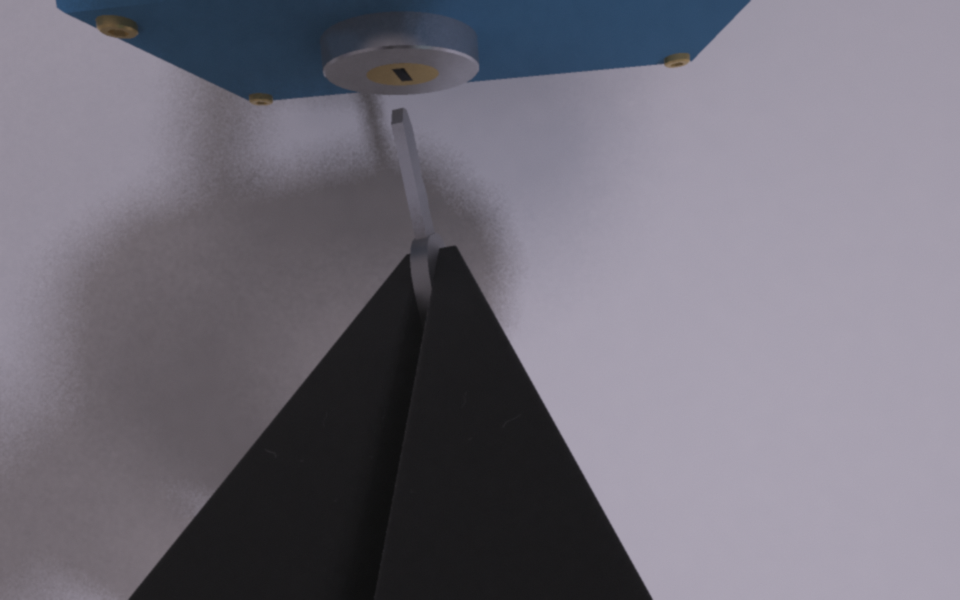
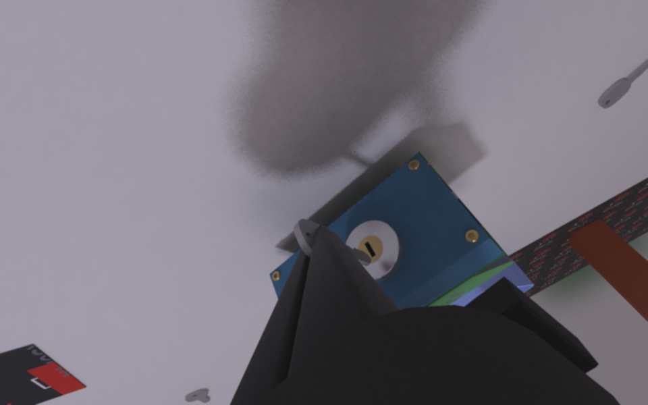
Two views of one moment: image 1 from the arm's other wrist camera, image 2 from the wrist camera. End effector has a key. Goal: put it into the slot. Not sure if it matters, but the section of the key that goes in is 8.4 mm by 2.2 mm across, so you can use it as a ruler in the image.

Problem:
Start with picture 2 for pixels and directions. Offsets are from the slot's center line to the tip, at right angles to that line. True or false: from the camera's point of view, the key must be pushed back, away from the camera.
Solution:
True
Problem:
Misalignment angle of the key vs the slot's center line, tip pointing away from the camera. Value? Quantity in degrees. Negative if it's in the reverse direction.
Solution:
-7
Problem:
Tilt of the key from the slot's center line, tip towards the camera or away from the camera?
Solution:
Towards
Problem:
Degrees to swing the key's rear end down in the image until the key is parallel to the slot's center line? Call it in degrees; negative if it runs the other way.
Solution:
-4
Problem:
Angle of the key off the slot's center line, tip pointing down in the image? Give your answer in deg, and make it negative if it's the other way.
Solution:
-4
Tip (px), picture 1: (399, 109)
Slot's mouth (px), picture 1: (402, 74)
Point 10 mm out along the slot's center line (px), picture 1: (406, 126)
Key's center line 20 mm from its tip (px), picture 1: (421, 215)
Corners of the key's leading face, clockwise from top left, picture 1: (391, 110), (403, 107), (406, 109), (395, 112)
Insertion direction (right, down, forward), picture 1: [-0.07, -0.99, -0.11]
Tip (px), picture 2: (368, 259)
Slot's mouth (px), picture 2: (370, 249)
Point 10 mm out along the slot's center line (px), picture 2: (360, 244)
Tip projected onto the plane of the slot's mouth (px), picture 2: (376, 262)
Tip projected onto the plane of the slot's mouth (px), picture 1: (395, 62)
